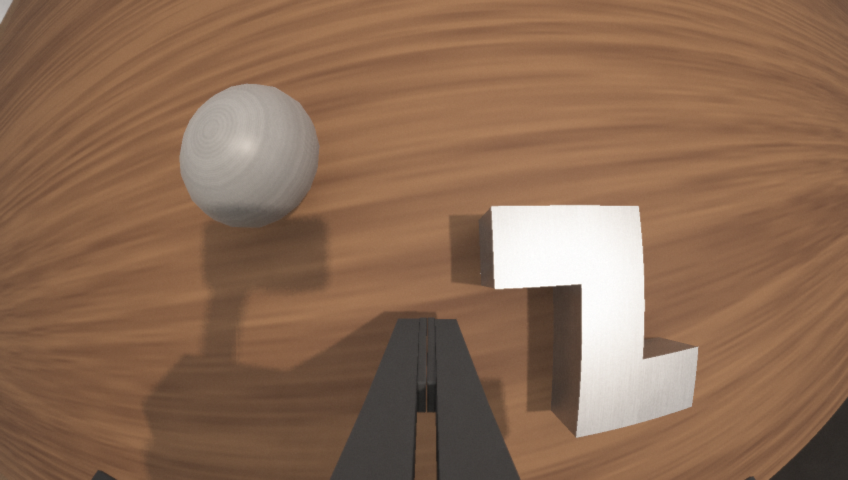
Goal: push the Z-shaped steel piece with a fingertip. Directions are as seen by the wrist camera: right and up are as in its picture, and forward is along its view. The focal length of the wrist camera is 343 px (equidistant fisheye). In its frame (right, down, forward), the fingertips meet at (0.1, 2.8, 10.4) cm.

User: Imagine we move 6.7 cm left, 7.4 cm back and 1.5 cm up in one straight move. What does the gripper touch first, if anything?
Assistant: Nothing

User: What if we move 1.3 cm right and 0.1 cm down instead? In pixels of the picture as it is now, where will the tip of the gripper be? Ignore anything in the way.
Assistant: (469, 335)

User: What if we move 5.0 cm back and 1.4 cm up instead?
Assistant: (429, 331)
